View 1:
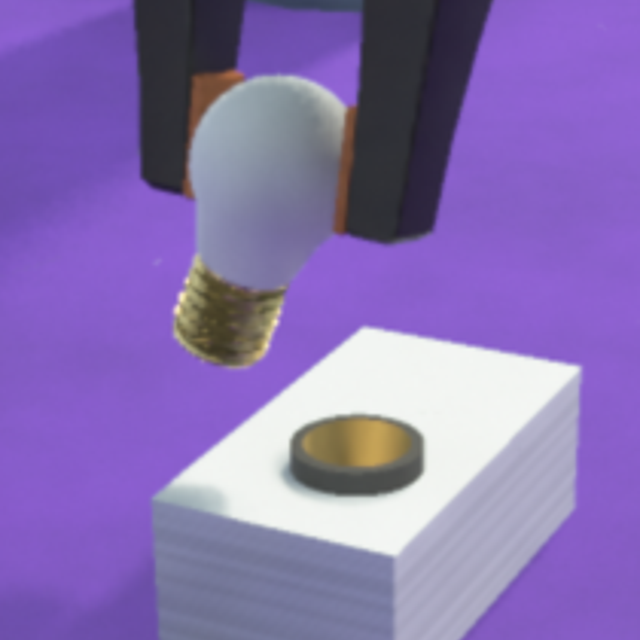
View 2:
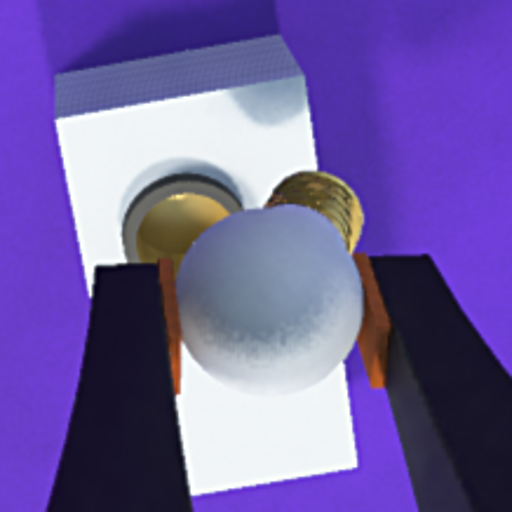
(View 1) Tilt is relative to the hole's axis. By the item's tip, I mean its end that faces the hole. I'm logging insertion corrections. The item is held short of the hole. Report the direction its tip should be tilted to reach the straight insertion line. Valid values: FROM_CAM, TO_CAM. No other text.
TO_CAM

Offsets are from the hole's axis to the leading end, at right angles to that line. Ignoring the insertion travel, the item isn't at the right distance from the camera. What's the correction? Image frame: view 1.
Bring it closer to the camera.

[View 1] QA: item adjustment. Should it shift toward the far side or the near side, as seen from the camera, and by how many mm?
Near side, 2 mm

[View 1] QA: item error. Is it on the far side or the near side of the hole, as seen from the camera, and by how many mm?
Far side, 2 mm

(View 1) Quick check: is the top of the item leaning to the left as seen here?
No.

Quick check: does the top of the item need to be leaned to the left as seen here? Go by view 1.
Yes.

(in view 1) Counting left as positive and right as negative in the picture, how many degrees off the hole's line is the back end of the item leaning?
-18°

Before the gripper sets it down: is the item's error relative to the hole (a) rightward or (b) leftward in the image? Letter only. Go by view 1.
b

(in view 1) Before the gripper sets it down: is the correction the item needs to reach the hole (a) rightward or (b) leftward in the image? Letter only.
a
